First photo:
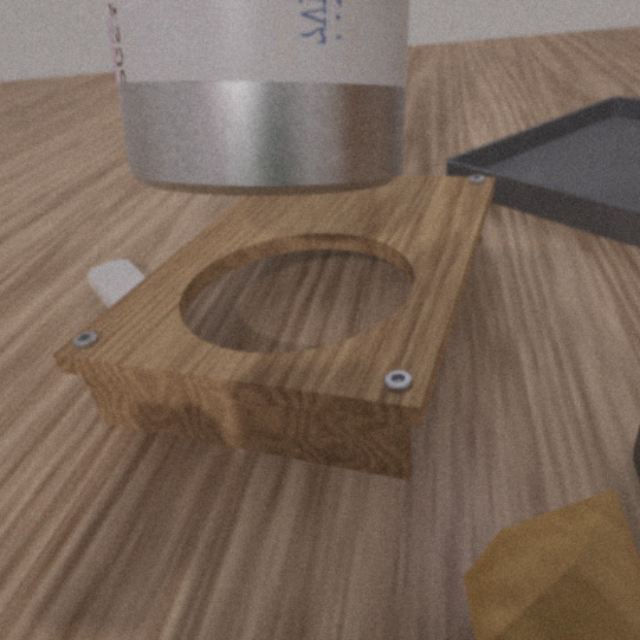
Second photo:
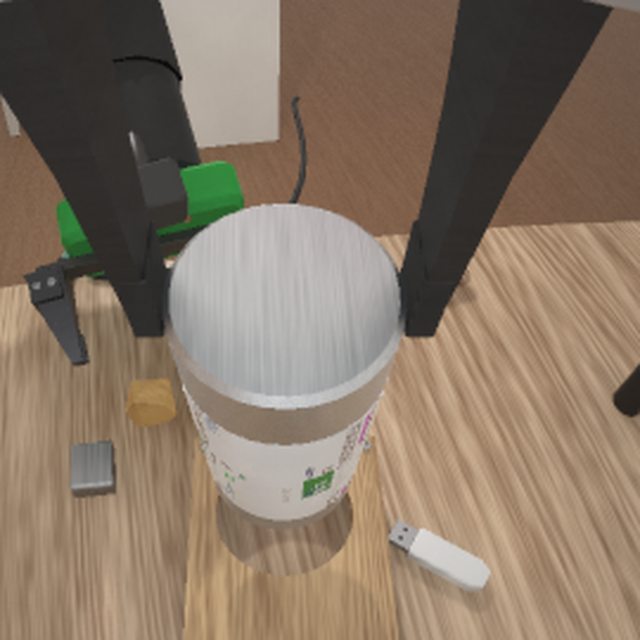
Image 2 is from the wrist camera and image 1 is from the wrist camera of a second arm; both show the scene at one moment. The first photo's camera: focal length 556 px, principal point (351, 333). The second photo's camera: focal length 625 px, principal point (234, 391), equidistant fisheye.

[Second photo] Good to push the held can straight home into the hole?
No. Swing the held can's top 14 degrees away from the camera, pivoting on its lower end. Shift the held can 2.3 mm right and 6.8 mm toward the camera. Then push it straight in.
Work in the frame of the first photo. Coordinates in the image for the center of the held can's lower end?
(270, 177)
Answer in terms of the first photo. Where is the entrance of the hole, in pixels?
(297, 283)
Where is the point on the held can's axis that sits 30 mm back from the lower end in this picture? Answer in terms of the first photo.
(263, 24)
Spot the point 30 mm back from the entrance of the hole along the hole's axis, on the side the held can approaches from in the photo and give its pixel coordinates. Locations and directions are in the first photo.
(277, 171)
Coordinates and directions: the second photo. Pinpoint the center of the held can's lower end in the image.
(282, 461)
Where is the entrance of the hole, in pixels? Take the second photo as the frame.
(284, 511)
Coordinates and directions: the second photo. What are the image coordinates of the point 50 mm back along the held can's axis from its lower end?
(283, 413)
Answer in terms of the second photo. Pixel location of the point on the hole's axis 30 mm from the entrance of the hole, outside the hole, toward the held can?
(287, 477)
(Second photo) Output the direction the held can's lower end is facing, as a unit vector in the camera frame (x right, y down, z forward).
[0.07, 0.42, 0.90]
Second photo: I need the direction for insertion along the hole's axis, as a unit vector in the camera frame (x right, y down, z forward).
[0.03, 0.63, 0.78]
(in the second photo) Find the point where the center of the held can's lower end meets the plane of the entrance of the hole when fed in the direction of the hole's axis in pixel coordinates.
(280, 498)
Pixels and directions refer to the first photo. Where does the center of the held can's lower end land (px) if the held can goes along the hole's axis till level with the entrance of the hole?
(292, 297)
